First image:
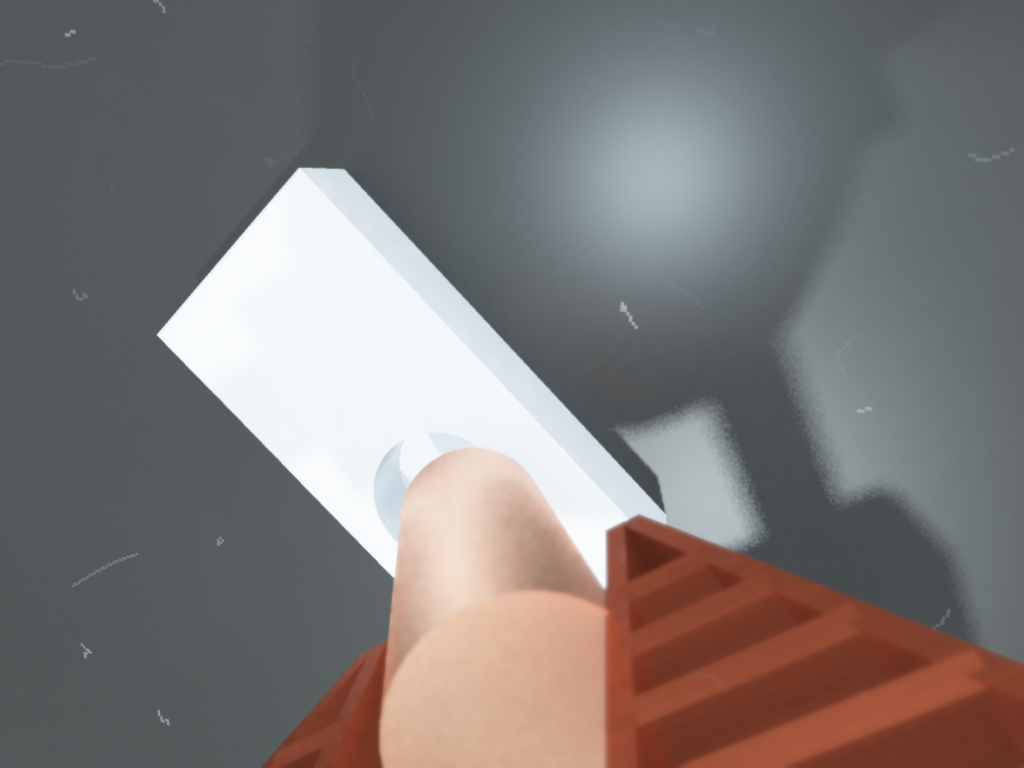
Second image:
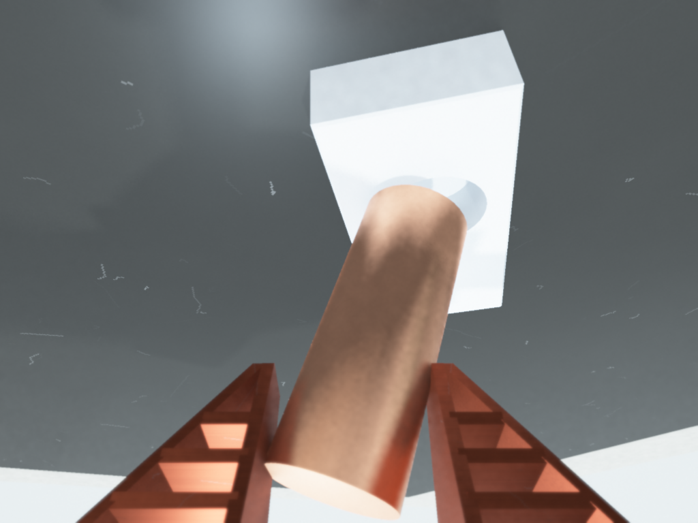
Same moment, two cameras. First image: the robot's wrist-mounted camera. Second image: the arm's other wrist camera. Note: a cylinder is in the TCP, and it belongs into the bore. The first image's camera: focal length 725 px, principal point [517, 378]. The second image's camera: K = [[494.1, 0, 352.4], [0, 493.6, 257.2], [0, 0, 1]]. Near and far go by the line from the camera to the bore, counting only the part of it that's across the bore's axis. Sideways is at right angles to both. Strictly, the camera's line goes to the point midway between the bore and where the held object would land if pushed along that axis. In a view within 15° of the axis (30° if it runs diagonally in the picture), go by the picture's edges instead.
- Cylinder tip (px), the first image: [472, 518]
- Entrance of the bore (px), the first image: [440, 499]
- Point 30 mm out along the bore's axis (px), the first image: [374, 596]
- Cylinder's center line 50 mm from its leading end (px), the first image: [512, 677]
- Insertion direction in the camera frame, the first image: [0.18, -0.26, 0.95]
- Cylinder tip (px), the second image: [415, 222]
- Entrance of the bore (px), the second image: [435, 212]
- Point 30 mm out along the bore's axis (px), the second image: [457, 326]
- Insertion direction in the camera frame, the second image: [-0.05, -0.82, 0.57]
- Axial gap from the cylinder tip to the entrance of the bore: 5.8 mm
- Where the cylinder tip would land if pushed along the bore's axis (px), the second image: [412, 202]
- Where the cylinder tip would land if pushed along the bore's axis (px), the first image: [481, 502]

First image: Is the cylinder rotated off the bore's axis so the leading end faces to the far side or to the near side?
Far side

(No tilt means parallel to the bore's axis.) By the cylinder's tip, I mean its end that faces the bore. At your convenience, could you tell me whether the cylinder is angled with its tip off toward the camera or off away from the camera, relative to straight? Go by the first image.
Away

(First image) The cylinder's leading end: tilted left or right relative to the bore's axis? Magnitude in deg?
Left, 11°
